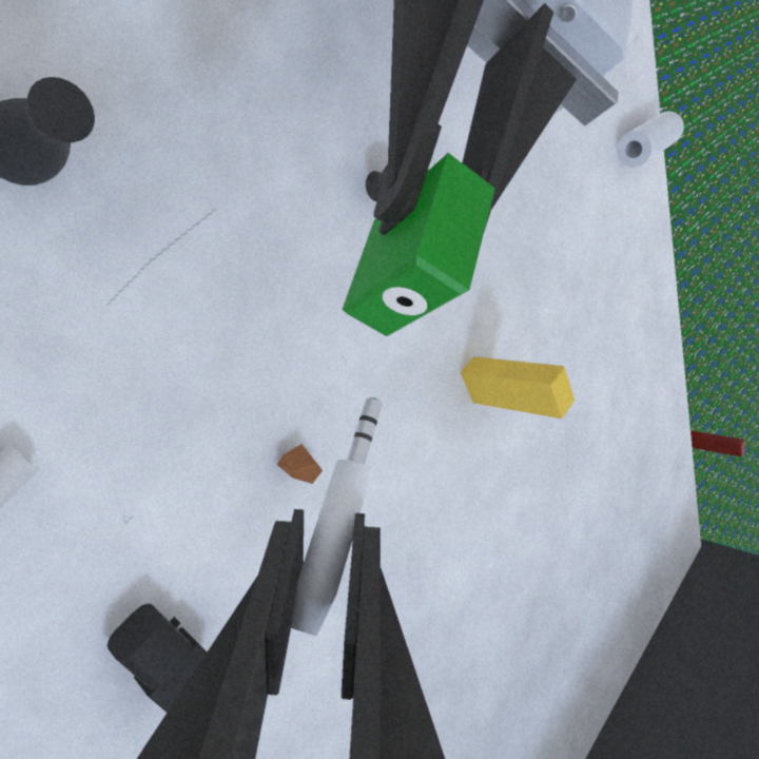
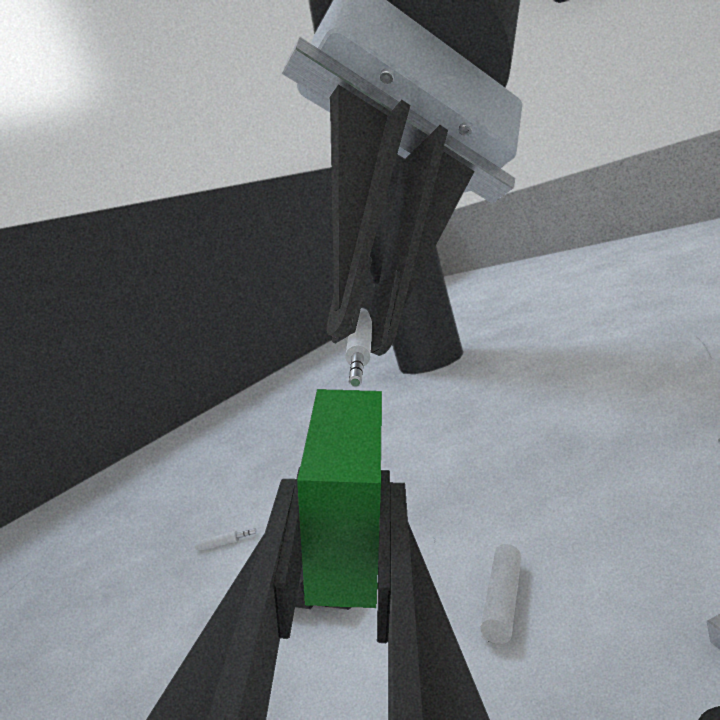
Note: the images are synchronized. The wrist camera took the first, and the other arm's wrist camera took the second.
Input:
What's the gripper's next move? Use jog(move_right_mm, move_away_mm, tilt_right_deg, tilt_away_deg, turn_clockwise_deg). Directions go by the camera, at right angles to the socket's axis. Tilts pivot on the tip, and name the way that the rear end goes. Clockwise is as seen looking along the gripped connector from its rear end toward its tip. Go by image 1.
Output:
jog(0.0, 0.0, 0, 0, 0)
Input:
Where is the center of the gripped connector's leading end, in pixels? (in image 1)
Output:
(374, 400)
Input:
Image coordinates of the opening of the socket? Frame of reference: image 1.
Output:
(404, 301)
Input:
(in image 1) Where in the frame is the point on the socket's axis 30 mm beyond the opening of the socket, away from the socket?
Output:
(365, 429)
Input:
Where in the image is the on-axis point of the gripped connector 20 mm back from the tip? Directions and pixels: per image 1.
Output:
(344, 498)
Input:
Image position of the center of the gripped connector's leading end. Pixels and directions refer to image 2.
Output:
(355, 382)
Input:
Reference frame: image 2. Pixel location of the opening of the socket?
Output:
(349, 438)
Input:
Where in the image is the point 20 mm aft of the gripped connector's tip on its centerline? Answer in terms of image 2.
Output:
(358, 346)
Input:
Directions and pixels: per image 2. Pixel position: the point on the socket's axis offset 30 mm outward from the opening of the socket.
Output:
(356, 370)
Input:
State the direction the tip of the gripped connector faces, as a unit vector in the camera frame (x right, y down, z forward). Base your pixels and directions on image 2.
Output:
[-0.04, 0.48, -0.88]
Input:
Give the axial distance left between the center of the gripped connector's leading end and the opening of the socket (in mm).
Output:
23.7
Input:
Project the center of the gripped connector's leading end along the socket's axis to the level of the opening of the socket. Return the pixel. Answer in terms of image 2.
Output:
(349, 438)
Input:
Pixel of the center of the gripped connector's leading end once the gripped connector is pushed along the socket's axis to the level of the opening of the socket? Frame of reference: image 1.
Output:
(404, 301)
